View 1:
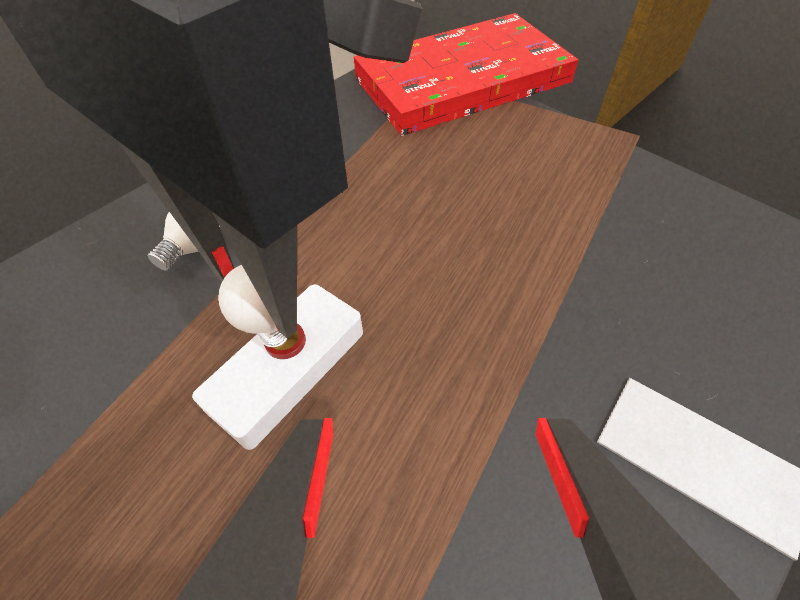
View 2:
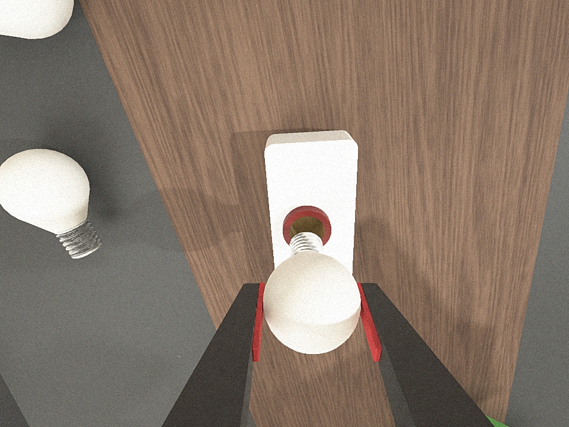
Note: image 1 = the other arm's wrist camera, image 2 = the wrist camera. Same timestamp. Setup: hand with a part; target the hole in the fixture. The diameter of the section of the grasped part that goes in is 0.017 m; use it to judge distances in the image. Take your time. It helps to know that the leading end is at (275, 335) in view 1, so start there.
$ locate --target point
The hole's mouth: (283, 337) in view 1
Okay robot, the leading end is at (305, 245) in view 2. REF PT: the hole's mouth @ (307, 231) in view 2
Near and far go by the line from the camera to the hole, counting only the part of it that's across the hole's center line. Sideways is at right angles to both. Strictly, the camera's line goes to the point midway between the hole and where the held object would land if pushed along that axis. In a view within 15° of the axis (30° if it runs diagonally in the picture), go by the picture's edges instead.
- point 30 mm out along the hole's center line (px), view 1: (271, 309)
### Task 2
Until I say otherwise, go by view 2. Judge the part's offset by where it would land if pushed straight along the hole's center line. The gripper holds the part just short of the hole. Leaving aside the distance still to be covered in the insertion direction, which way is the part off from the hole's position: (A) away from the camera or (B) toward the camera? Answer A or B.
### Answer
A
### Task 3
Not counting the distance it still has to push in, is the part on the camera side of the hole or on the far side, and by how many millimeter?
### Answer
On the far side, 4.1 mm.
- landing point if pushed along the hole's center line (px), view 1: (277, 340)
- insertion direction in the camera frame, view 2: [0.00, -0.45, 0.89]
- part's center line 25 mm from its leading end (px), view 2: (308, 277)
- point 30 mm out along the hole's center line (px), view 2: (311, 267)
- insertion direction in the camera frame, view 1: [0.03, 0.57, 0.82]
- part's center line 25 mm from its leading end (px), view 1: (263, 312)
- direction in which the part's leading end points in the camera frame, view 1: [0.04, 0.56, 0.83]
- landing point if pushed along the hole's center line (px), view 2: (305, 239)
